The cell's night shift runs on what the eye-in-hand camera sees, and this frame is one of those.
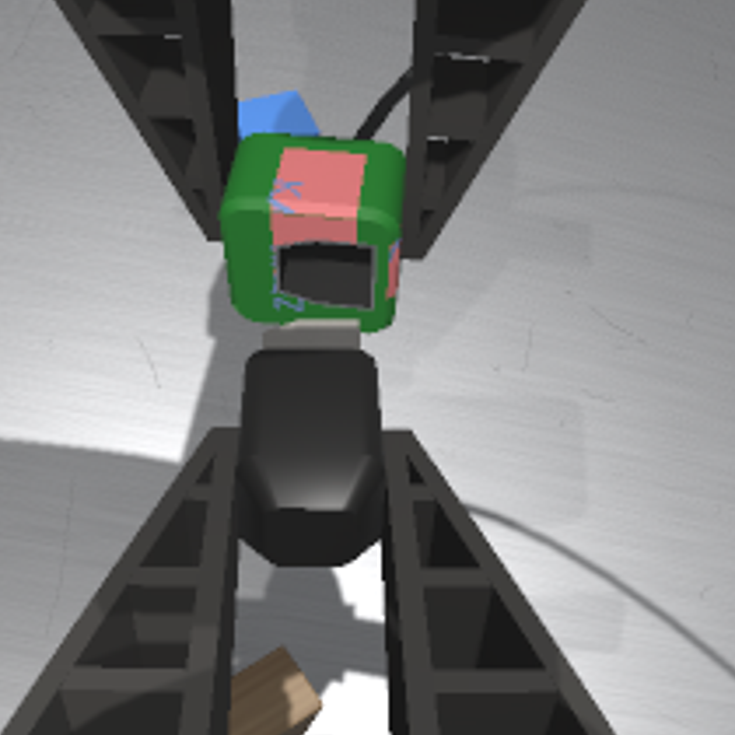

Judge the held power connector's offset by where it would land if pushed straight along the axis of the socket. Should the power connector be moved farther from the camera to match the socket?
No

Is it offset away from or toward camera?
Away

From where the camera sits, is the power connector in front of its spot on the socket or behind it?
behind

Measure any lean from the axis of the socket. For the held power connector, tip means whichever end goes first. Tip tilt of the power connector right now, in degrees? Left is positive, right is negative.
+6°

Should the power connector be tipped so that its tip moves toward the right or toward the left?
Its tip should move toward the right.

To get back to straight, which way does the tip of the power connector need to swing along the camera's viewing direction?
Toward the camera

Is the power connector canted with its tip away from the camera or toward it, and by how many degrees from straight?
Tip away from the camera, 20°

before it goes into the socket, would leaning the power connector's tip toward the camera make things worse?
no
